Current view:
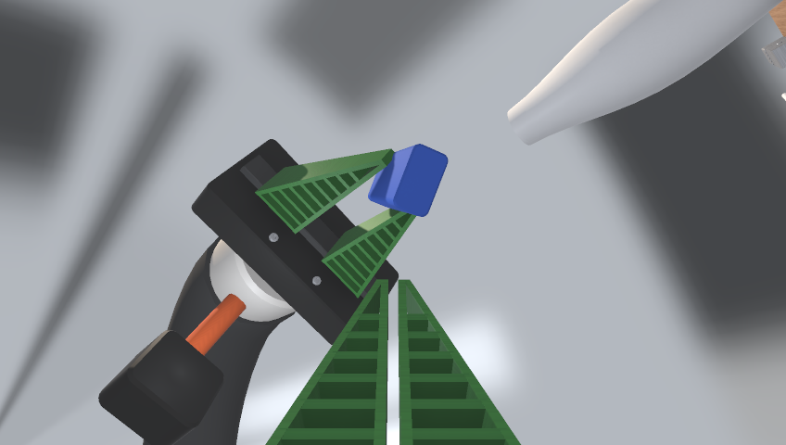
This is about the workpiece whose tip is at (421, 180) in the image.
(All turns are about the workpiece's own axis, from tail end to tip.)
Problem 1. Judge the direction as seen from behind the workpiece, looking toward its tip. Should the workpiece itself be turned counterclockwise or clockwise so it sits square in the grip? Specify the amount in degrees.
26.3° counterclockwise
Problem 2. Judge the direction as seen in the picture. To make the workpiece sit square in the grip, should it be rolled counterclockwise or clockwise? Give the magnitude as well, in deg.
26.3° clockwise
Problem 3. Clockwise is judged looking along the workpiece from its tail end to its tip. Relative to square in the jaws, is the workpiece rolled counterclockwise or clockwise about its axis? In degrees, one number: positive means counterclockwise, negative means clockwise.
-26.3
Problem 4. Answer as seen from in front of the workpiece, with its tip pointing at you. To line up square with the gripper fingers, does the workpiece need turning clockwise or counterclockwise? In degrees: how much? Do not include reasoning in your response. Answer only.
26.3° clockwise
